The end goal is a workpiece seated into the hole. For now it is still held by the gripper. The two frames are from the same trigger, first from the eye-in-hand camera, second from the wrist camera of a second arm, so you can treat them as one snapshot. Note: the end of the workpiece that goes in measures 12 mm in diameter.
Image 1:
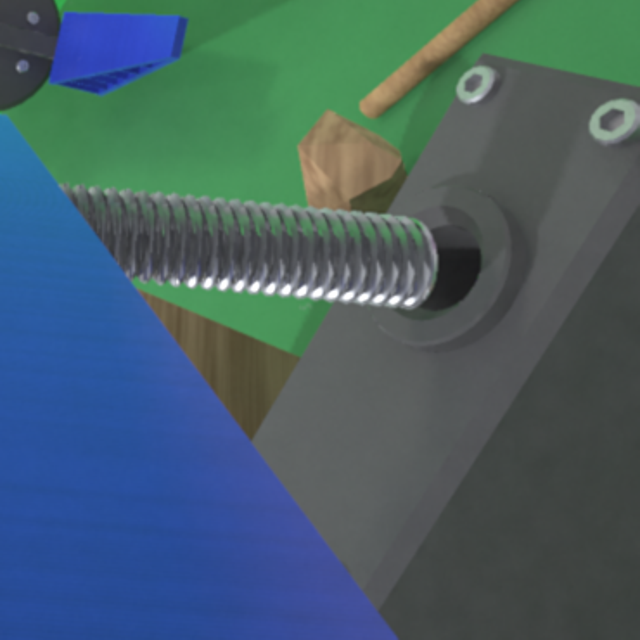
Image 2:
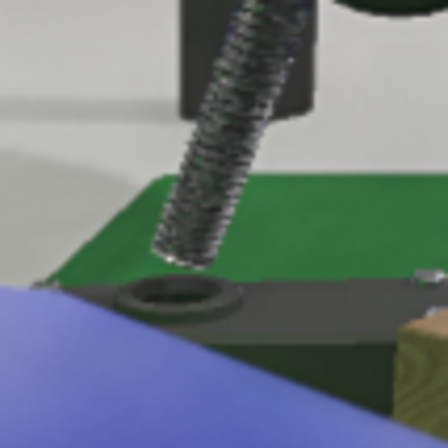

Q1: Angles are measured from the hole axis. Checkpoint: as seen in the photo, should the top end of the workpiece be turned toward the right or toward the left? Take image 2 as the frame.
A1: left
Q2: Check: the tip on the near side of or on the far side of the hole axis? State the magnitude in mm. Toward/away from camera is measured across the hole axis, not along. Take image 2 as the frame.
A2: Far side, 3 mm
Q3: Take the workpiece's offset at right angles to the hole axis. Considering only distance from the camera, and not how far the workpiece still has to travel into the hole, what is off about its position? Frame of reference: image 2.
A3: It is too far from the camera
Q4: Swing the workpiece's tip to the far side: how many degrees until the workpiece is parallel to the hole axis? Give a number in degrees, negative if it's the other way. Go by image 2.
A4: -8
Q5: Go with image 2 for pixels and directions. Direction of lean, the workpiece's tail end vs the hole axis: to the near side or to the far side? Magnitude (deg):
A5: Near side, 8 deg
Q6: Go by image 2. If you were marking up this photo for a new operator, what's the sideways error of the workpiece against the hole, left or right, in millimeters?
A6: Right, 1 mm
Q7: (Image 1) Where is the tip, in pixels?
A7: [411, 262]
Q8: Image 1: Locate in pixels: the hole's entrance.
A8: [428, 262]
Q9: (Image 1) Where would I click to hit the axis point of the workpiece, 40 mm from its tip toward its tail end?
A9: [108, 233]
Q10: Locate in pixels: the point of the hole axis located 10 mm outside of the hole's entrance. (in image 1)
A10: [371, 234]
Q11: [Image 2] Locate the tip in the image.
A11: [181, 255]
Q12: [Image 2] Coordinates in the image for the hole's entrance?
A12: [176, 291]
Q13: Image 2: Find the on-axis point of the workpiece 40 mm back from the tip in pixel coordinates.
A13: [263, 36]
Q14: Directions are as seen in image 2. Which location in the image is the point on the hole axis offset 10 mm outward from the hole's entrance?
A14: [176, 236]
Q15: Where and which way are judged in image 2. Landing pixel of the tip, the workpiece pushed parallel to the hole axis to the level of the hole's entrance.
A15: [182, 285]
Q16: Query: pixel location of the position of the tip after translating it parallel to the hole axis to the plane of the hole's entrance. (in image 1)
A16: [444, 278]
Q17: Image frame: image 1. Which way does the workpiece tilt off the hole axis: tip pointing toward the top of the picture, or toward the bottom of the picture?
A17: Up
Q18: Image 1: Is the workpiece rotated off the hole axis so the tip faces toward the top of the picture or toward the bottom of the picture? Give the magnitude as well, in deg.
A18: Up, 19 deg
